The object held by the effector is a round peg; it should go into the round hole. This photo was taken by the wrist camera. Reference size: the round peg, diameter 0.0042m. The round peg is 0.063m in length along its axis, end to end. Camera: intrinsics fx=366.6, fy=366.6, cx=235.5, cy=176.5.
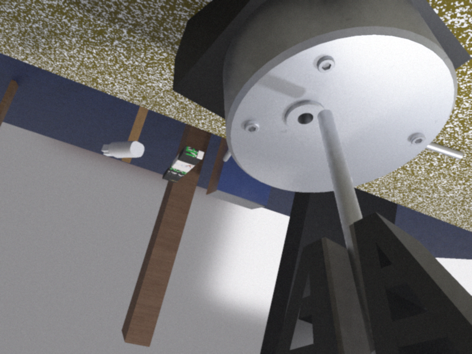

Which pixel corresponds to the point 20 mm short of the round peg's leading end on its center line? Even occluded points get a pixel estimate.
[337, 164]

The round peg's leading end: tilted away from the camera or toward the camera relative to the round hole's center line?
Away

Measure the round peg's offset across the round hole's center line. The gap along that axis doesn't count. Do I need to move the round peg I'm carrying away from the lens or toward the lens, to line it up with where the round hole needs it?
I need to move it away from the lens.

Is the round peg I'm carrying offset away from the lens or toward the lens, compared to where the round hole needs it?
It's offset toward the lens.

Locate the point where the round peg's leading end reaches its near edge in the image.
[323, 109]

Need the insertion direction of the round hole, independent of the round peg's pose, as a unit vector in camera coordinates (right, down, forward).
[-0.06, -0.80, 0.59]

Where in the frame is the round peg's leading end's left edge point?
[317, 118]

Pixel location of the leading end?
[325, 116]

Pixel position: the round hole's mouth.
[305, 118]

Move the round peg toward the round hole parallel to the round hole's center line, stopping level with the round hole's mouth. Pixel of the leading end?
[321, 102]

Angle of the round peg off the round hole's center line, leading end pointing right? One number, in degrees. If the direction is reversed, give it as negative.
1

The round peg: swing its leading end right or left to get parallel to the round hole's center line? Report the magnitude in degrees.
1 degree left
